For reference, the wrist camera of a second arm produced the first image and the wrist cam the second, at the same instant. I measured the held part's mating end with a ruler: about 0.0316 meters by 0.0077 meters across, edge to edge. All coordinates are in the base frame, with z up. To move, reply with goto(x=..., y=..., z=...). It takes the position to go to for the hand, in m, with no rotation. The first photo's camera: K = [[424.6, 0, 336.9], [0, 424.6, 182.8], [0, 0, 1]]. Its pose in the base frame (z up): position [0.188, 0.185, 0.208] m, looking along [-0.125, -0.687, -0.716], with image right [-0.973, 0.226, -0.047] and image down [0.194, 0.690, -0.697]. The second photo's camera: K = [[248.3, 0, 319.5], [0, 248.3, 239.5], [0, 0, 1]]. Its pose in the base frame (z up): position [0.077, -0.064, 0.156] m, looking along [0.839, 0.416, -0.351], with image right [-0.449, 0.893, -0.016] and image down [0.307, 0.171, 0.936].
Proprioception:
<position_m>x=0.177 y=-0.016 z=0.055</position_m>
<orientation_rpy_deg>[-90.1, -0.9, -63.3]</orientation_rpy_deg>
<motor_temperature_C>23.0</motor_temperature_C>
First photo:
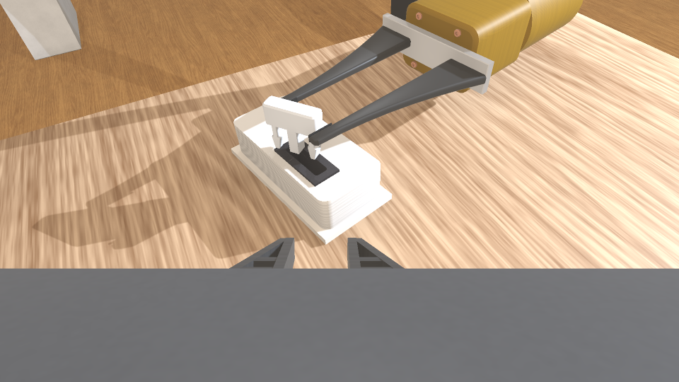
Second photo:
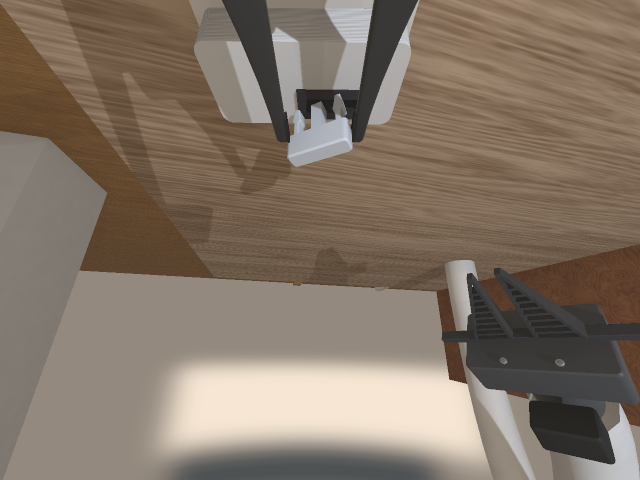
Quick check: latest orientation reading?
[-90.1, -0.9, -63.3]
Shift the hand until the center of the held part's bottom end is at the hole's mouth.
goto(x=0.173, y=-0.008, z=0.053)
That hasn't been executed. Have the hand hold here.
goto(x=0.177, y=-0.016, z=0.055)
